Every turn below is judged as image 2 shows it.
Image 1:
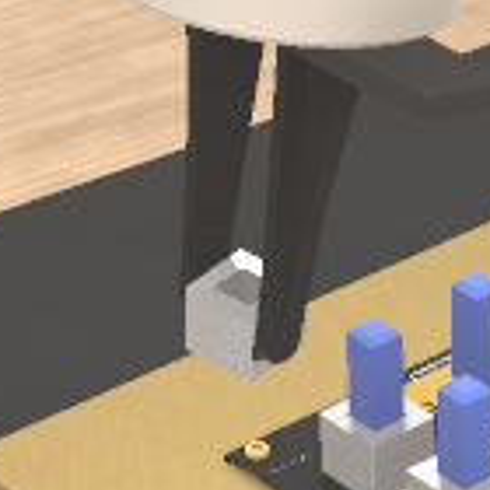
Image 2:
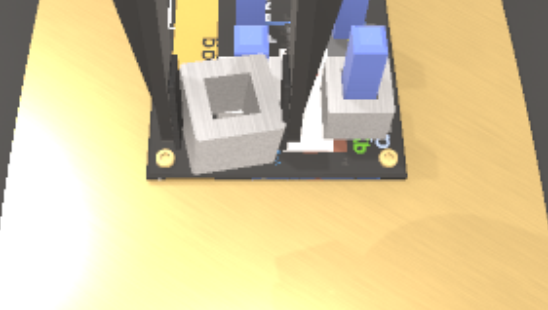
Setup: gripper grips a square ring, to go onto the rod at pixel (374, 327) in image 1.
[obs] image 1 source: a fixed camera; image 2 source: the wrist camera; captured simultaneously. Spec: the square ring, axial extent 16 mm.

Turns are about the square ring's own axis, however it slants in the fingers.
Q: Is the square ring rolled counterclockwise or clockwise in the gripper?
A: counterclockwise
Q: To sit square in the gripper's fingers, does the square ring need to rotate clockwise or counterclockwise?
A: clockwise
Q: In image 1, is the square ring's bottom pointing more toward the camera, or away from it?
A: away
